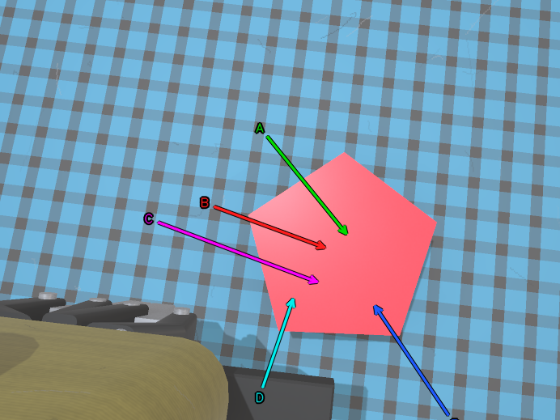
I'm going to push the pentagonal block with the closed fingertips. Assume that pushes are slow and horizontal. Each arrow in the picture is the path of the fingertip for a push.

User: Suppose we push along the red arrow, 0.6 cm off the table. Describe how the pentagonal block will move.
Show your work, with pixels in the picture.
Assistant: The push goes from (214, 206) to (324, 247).
In the picture, it goes mostly right.
The center of mass is at (339, 250).
The push's line passes through the center of mass.
Pushing right, through the center of mass, slides it with almost no turn.
Answer: It slides along with almost no turn.
